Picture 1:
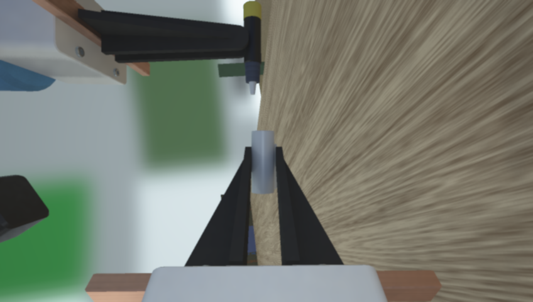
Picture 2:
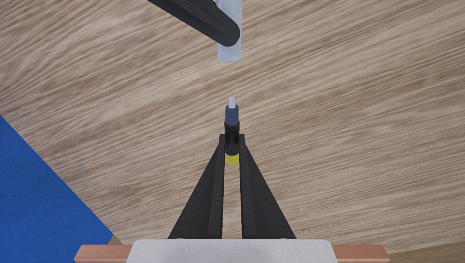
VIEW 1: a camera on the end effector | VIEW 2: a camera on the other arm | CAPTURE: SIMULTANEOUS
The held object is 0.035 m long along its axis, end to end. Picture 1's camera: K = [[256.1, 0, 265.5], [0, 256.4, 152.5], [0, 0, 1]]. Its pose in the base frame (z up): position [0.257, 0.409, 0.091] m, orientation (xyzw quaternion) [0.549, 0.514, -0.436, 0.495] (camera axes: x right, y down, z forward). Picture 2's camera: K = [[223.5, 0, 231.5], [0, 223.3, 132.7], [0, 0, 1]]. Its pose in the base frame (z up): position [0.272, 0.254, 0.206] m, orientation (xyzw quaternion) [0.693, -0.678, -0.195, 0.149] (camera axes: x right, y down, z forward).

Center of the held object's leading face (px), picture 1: x=262, y=131
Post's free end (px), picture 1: x=252, y=94
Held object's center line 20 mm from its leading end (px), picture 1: x=262, y=166
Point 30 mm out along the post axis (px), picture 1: x=253, y=147
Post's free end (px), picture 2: x=231, y=96
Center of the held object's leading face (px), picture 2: x=229, y=58
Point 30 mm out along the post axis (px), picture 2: x=231, y=44
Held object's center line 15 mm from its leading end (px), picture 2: x=229, y=30
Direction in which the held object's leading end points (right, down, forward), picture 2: [0.00, 0.84, 0.55]
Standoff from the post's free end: 21.0 mm
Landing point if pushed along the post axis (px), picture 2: x=229, y=92
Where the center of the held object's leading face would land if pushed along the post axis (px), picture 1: x=262, y=94
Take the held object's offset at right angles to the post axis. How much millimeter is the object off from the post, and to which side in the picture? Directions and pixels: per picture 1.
5.6 mm to the right
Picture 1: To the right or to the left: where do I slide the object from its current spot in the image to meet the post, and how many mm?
To the left, 5.6 mm
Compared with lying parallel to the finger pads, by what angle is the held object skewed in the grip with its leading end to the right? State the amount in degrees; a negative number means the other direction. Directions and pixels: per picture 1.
+0.3
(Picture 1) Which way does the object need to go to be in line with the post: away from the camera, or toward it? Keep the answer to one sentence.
It needs to go away from the camera.
